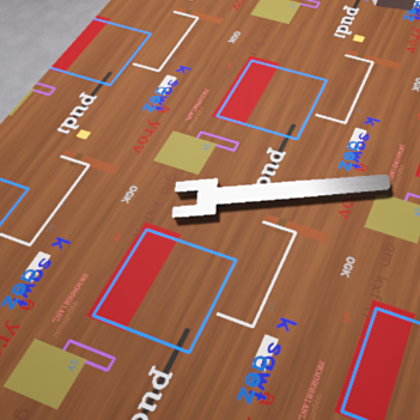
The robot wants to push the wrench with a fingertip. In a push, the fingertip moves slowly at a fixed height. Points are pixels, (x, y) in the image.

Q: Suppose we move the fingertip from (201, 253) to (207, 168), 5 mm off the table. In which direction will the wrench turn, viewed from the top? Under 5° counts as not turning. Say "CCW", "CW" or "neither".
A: CW
